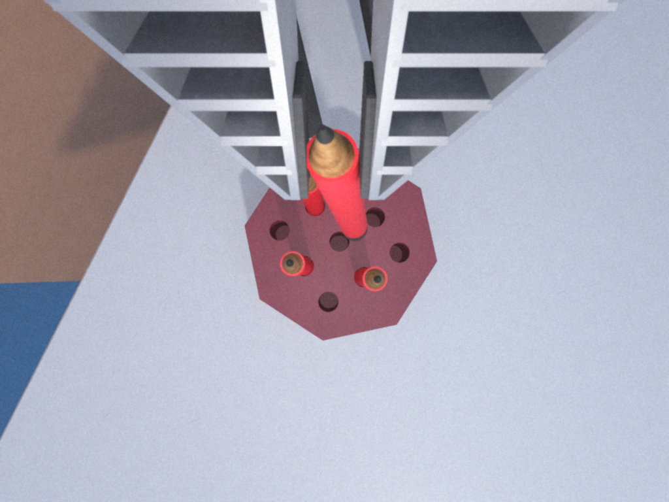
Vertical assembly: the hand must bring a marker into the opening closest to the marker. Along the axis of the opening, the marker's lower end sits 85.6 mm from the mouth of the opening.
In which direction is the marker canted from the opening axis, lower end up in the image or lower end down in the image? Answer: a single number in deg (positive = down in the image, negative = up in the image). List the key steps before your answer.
Lower end at [355, 228]
50 mm back along its center line: [348, 208]
If it were straight, that would be at [361, 214]
The difference has a component of 6.5 px up in the image
At about 2.88 px/mm, that's 6.5 / 2.88 = 2.3 mm
Its back end leans asin(2.3 / 50) = 3° that way, so its lower end points down in the image
Answer: +3
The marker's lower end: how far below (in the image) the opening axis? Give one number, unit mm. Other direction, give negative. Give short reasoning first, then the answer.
Lower end at [355, 228], opening at [339, 241]
Gap along the axis ≈ 85.6 mm
Pushed straight in, it lands at [349, 241]
Its miss has a component of 0.1 px down in the image
Scale that way ≈ 1.55 px/mm
Offset = 0.1 / 1.55 = 0.1 mm
Answer: +0.1
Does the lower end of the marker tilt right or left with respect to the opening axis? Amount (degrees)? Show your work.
Lower end at [355, 228]
50 mm back along its center line: [348, 208]
If it were straight, that would be at [361, 214]
The difference has a component of 12.9 px left
At about 2.89 px/mm, that's 12.9 / 2.89 = 4.5 mm
Its back end leans asin(4.5 / 50) = 5° that way, so its lower end points right
Answer: 5° right
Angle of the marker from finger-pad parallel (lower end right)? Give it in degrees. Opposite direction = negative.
+5
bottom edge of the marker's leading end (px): [355, 239]
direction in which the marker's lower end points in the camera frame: [0.09, 0.09, 0.99]
